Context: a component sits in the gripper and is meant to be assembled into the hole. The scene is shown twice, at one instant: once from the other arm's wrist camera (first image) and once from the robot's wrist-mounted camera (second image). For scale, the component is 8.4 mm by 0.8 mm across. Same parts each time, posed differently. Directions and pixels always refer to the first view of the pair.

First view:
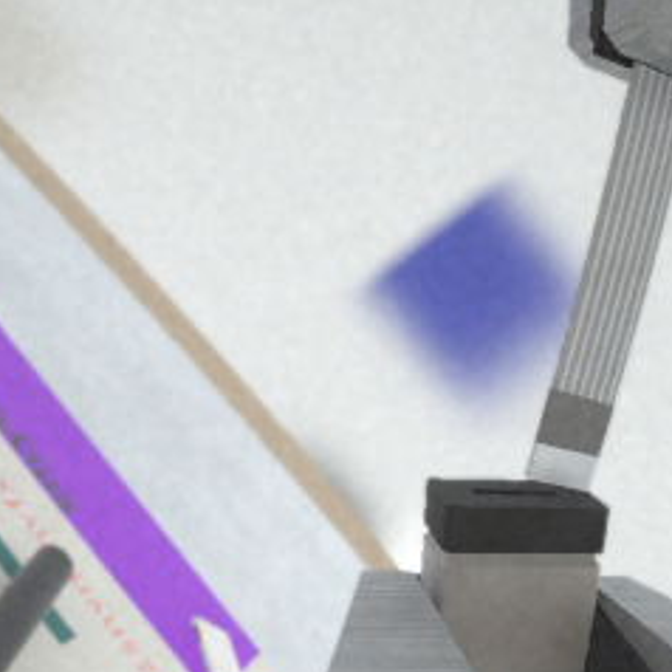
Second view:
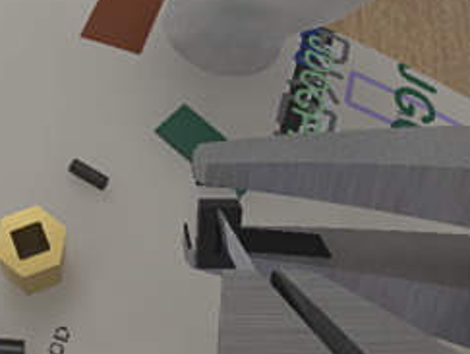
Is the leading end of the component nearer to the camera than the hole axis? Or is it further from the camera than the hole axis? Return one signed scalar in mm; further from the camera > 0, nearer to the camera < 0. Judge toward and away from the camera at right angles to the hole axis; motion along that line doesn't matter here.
1.7

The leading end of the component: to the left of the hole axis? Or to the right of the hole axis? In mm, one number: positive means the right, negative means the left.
4.2

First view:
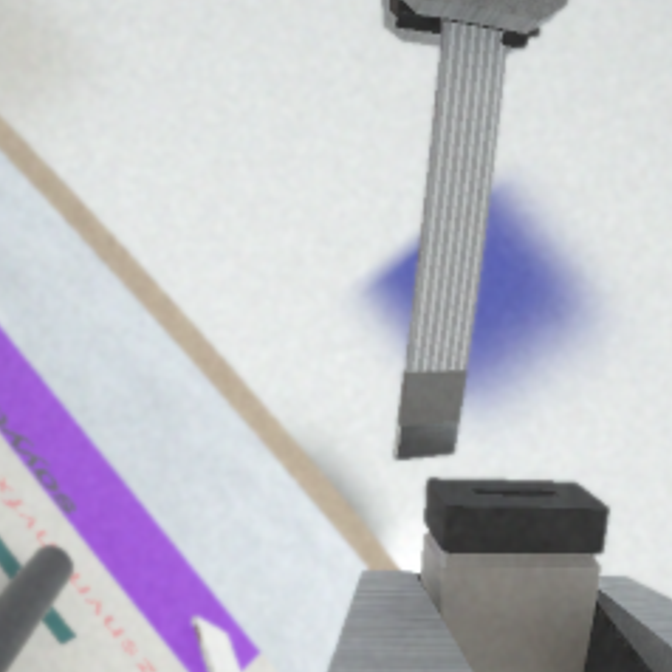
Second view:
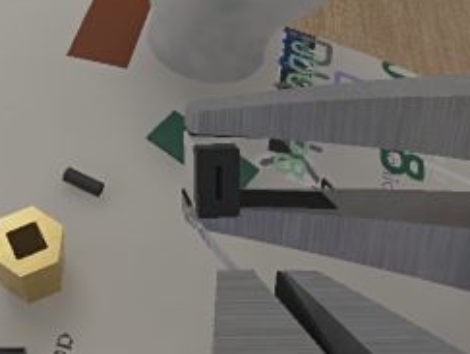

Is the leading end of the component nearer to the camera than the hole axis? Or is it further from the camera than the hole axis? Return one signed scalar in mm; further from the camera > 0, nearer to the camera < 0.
4.0

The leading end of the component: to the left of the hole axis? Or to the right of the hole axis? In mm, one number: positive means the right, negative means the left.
-10.4

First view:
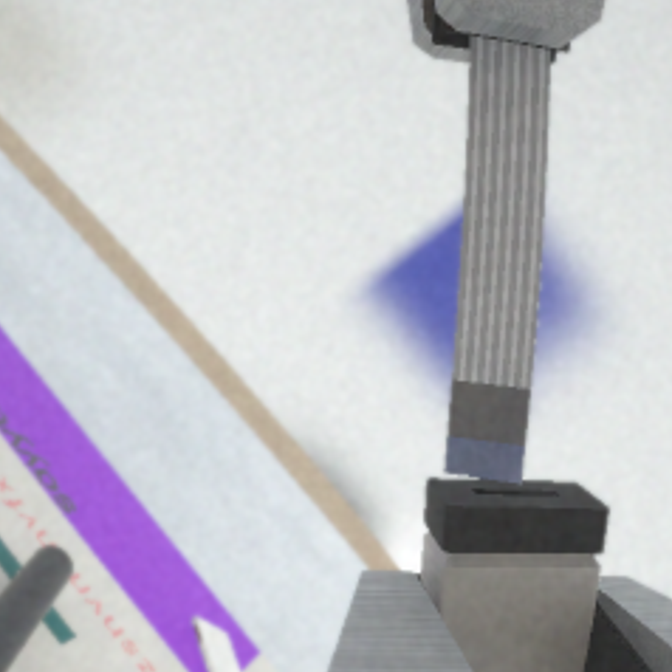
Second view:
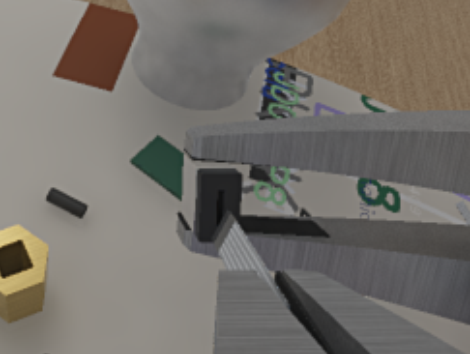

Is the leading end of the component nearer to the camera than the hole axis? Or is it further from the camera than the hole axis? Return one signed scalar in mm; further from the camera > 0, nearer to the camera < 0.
-1.2

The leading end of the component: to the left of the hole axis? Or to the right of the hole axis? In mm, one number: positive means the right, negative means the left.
-3.8

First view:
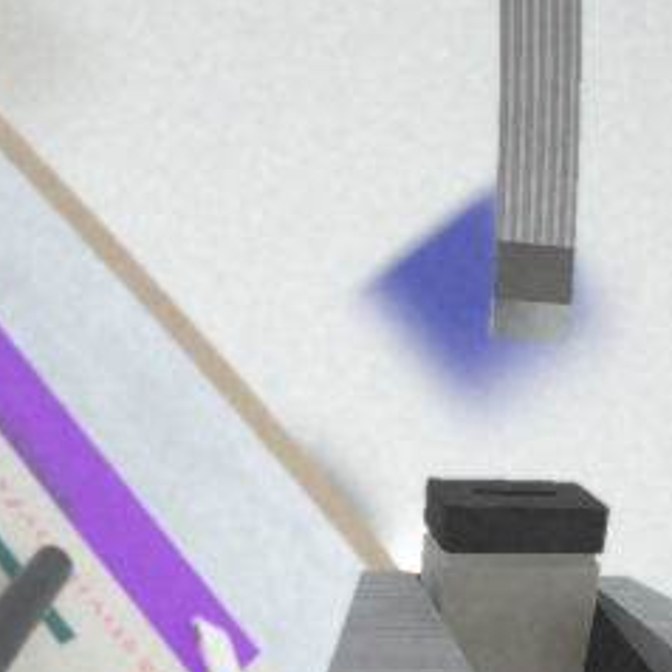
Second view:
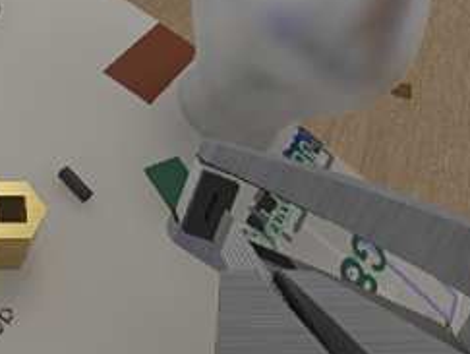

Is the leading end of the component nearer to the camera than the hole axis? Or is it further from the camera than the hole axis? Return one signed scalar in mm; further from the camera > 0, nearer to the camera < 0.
0.0

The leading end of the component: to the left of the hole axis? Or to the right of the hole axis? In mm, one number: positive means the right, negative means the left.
0.0
